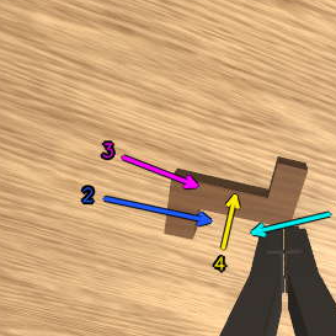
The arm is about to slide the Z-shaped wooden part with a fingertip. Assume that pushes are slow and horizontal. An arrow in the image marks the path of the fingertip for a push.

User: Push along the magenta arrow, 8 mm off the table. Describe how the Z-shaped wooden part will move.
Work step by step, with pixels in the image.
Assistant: The push goes from [123, 157] to [195, 185].
In the image, it goes mostly right.
The center of mass is at [234, 198].
The push's line passes through the center of mass.
Pushing right, through the center of mass, slides it with almost no turn.
Answer: It slides along with almost no turn.
